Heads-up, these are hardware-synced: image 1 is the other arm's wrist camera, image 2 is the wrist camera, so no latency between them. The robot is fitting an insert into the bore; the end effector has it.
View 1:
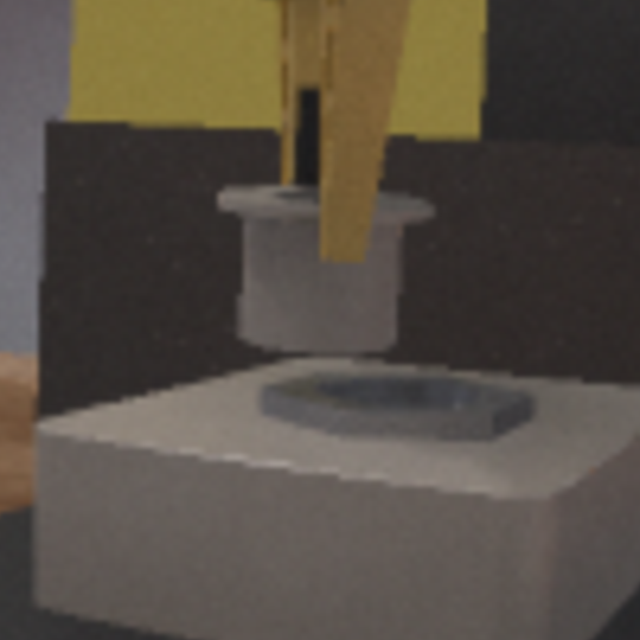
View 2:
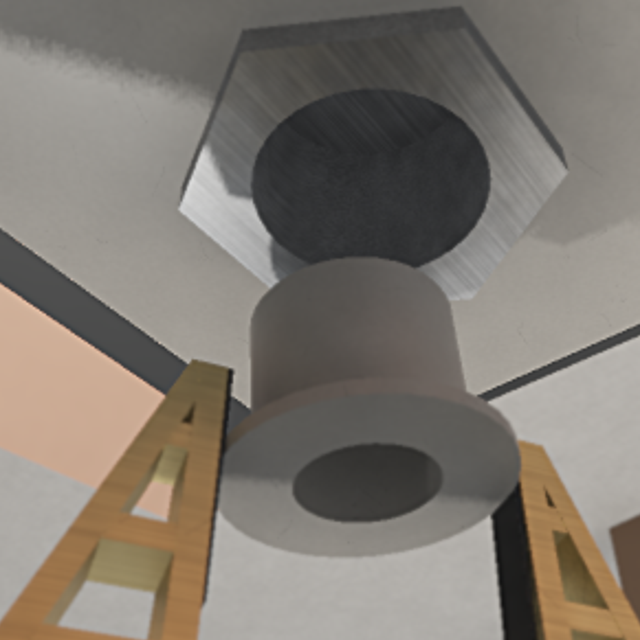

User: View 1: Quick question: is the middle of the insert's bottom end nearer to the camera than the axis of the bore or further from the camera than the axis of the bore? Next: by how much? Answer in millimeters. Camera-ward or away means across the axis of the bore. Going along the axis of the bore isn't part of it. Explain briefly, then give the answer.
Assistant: View 1: leading end at [317, 338], bore at [399, 391]
View 2: leading end at [351, 328], bore at [371, 191]
Let g be the gap along the axis, d the offset away from view 1's camera, and s the offset to the right in view 1
s ≈ -14.3 mm
In view 1 it looks 8.2 mm out along the axis: 0.99 g + 0.15 d = 8.2
In view 2 it looks -3.3 mm across the axis (right is positive): -0.83 d + 0.56 s = -3.3
Solving: g = 9.1 mm, d = -5.7 mm
Final answer: 5.7 mm nearer

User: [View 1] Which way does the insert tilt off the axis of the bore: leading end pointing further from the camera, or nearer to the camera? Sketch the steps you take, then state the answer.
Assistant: If it were straight, the insert would be seen about 83° from end-on
It's seen about 79° from end-on
Its back end leans 83 - 79 = 4° nearer to the camera, so its leading end points further from the camera
Final answer: Further

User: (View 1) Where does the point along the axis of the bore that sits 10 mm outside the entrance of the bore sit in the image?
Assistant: [402, 334]

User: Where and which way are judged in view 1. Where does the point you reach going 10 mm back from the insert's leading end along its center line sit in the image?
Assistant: [320, 280]

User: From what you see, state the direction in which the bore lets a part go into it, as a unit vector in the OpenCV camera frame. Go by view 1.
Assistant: [-0.05, 1.00, 0.01]

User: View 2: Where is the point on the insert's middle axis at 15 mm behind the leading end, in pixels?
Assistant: [361, 423]

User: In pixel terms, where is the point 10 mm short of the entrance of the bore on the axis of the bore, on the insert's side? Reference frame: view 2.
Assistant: [373, 246]

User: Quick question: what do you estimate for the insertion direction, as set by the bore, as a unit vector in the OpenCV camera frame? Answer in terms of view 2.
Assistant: [-0.03, -0.77, 0.64]

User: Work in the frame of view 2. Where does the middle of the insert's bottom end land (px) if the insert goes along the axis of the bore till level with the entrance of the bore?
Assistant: [350, 278]

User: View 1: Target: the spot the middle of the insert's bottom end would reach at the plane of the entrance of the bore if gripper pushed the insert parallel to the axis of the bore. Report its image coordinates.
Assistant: [315, 392]

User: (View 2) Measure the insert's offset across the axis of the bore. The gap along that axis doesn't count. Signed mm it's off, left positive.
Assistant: 3.1 mm

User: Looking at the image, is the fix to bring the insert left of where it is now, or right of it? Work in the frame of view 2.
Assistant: The fix is to bring it right.
